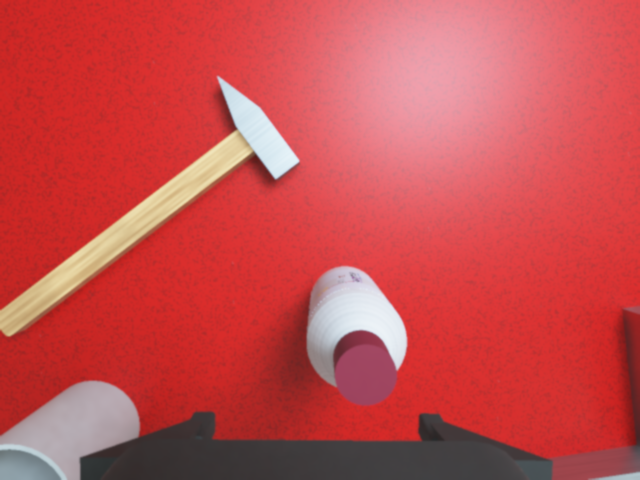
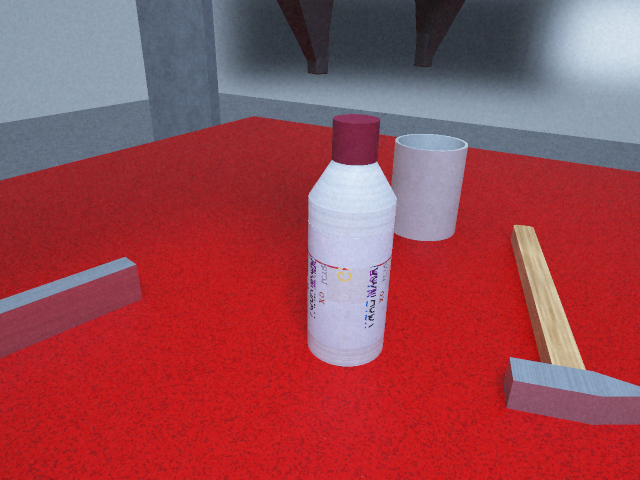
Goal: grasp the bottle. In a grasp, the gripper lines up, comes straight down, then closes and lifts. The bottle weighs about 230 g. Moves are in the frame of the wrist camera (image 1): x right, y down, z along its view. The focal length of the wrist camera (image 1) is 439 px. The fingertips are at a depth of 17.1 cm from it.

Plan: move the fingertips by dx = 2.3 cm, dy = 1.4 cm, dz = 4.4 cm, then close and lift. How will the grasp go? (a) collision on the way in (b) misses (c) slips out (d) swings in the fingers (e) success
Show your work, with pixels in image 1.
Open fingertips: (283, 414) and (445, 415)
Their height above the table: 14.5 cm
Way in: clear.
Between the pads: nothing. They close 0.9 cm to the side of it.
Answer: b

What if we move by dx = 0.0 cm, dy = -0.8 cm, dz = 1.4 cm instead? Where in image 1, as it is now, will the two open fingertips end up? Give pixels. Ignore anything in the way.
(223, 390) and (410, 391)
